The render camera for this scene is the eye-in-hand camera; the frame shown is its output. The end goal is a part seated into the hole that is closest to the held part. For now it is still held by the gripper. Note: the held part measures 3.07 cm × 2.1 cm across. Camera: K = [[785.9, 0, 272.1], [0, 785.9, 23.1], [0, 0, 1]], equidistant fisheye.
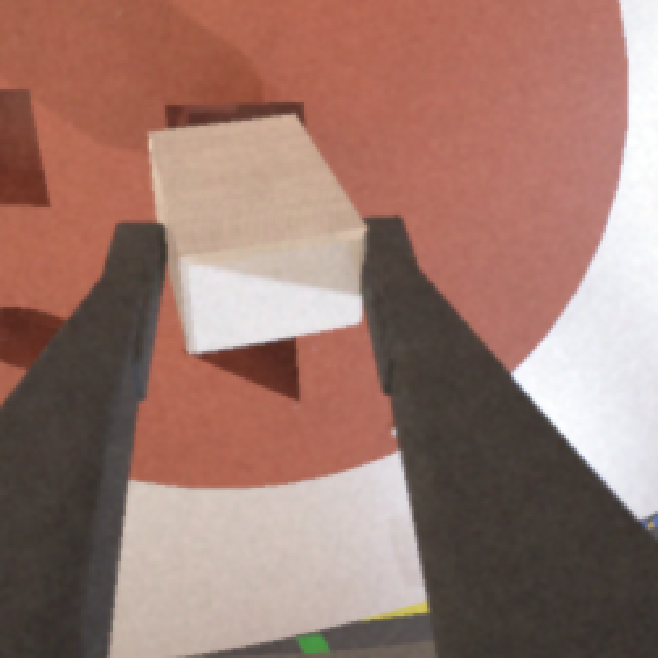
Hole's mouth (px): (237, 148)
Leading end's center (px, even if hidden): (223, 164)
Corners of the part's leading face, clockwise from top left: (154, 134), (287, 117), (288, 192), (161, 210)
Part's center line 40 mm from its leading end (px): (269, 278)
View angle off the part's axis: 32°
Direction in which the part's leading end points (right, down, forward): [-0.25, -0.33, 0.91]
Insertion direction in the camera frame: [0.11, -0.25, 0.96]
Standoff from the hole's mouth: 11.4 mm
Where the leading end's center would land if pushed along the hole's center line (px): (232, 143)
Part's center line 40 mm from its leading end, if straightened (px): (184, 264)
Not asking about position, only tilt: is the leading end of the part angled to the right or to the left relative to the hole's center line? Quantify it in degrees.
Left, 21°
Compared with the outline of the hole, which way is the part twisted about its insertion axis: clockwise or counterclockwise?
It's twisted clockwise.
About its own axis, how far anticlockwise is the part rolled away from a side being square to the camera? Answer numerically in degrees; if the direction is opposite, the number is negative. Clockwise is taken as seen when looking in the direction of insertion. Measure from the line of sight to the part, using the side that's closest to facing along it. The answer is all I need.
-16
